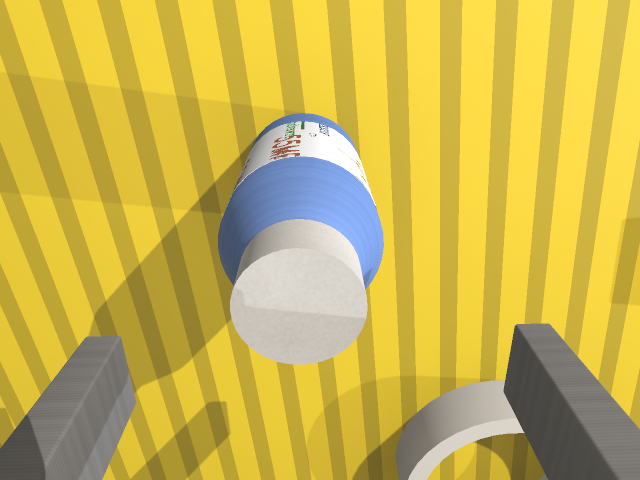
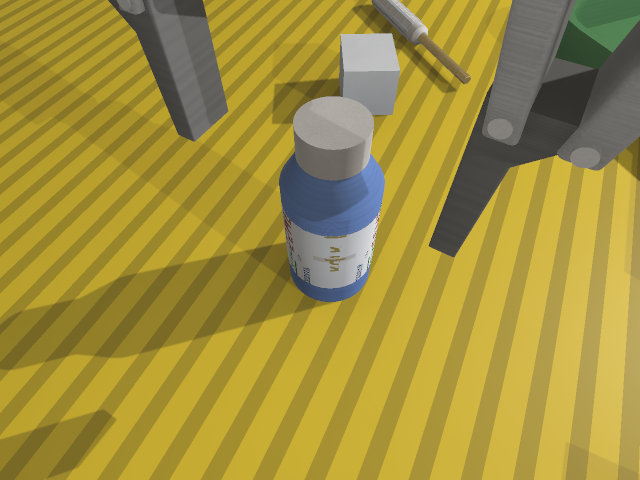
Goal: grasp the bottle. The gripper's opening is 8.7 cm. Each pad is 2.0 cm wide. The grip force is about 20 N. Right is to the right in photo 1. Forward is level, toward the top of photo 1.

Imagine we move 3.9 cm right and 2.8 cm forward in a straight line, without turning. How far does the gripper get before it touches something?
About 3.1 cm
